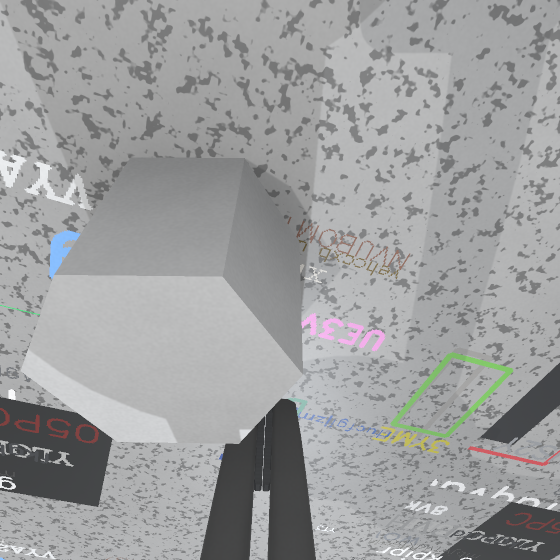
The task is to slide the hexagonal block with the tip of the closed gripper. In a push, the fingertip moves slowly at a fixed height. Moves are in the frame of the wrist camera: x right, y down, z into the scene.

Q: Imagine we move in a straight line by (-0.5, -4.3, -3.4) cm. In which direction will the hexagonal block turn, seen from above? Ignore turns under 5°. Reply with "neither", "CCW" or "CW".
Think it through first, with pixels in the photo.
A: The push goes from (266, 401) to (239, 258).
In the photo, it goes mostly up.
The center of mass is at (182, 295). Projected to the push's height, it's at (192, 261).
The push's line passes right of the center of mass.
Pushing up, right of the center of mass, turns it counterclockwise.
Answer: CCW

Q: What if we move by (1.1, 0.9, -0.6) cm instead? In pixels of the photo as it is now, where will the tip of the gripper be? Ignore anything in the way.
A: (303, 435)

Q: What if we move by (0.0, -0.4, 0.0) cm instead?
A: (266, 389)

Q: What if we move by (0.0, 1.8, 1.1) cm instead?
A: (267, 445)
